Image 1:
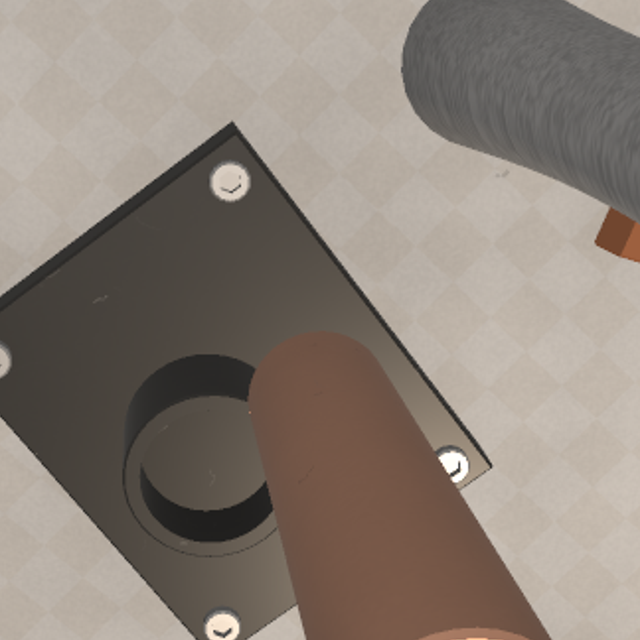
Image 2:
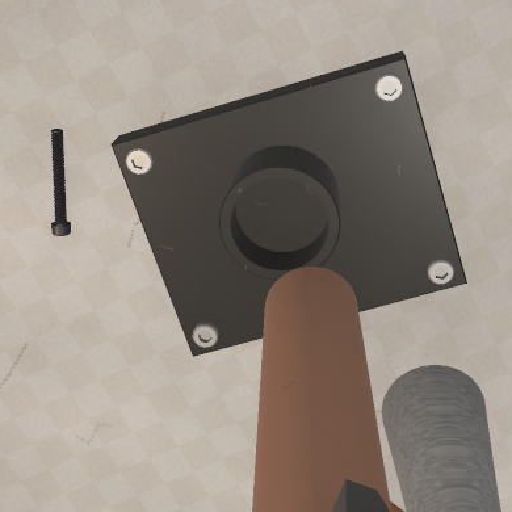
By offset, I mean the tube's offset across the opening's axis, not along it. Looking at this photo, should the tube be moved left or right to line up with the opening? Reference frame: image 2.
It should be moved left.

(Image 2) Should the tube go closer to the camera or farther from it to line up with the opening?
Closer

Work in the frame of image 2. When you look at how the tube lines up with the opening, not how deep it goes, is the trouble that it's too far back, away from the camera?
Yes

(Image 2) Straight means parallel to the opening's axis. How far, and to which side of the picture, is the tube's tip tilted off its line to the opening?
2.8° to the left

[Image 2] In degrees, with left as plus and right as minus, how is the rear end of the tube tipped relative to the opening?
-2.8°
